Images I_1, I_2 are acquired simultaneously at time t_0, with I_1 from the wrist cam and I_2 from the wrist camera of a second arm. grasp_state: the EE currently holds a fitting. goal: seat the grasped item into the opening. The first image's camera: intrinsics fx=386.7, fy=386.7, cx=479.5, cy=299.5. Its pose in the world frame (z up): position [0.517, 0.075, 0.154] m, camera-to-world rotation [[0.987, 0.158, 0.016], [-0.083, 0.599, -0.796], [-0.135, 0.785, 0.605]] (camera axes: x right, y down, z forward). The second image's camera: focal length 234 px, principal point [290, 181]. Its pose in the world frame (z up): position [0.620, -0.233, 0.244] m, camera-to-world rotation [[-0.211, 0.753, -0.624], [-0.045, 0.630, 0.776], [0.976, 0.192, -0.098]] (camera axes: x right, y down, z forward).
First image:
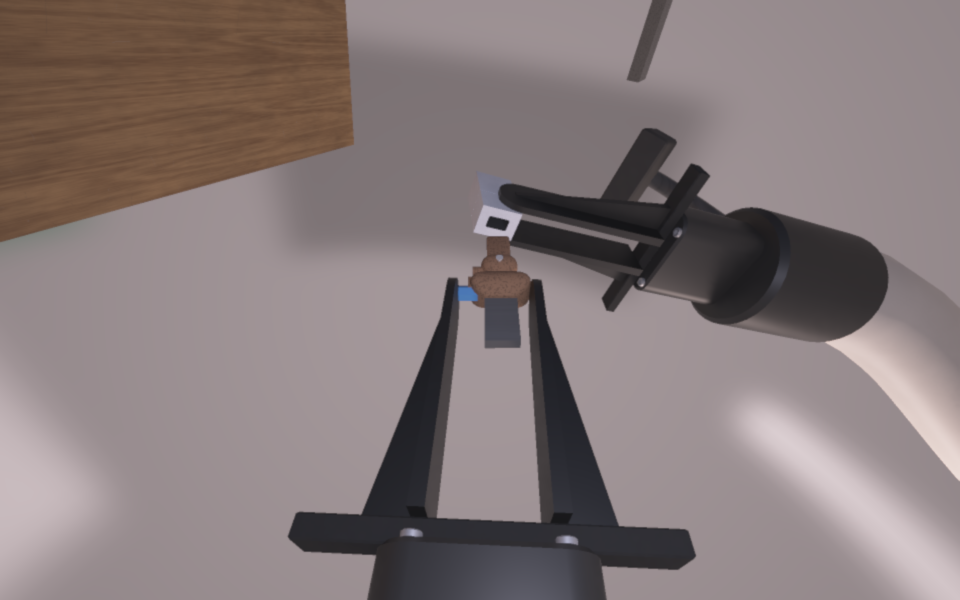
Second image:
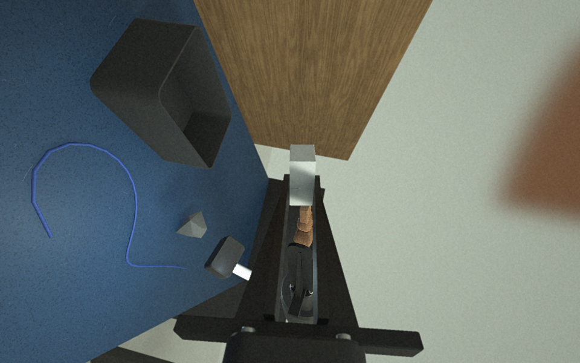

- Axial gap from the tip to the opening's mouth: 9.8 mm
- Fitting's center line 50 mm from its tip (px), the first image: [501, 319]
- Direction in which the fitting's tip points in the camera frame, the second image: [-0.06, -0.72, -0.69]
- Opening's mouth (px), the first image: [497, 223]
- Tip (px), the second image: [305, 205]
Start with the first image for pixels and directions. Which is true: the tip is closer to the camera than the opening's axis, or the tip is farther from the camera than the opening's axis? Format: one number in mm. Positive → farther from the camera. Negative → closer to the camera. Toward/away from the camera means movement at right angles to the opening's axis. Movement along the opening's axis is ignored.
3.1
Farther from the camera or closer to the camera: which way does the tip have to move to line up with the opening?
Closer
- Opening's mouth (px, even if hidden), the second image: [300, 195]
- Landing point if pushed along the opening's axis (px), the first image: [495, 229]
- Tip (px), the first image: [497, 241]
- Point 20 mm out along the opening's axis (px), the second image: [300, 214]
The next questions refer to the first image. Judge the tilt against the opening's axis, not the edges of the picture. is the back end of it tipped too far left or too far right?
left
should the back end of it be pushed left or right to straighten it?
right
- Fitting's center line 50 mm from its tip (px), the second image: [306, 242]
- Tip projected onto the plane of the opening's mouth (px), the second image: [305, 195]
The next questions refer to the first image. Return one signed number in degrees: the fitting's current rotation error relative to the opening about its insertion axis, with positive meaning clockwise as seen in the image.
-19.0
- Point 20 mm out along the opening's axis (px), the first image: [503, 247]
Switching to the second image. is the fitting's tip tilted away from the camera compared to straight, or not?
no
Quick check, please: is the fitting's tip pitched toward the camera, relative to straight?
Yes
